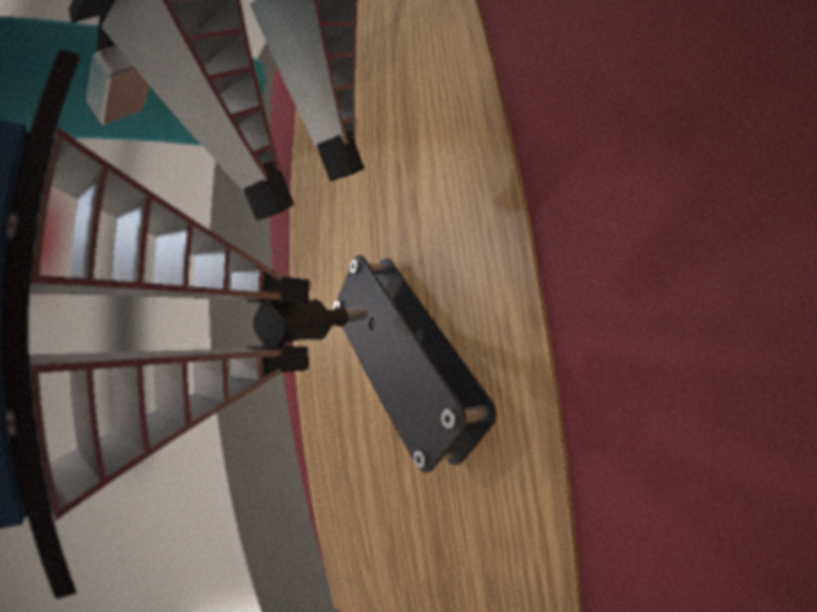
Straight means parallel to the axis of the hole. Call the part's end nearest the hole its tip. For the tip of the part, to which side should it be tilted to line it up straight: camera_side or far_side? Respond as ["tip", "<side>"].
["tip", "camera_side"]
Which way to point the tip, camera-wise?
Toward the camera.
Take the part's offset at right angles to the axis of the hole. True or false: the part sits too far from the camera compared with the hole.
False
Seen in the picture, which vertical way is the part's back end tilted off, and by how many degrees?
Down, 5.3°
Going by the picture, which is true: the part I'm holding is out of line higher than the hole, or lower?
higher
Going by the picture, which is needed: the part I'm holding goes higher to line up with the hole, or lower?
lower
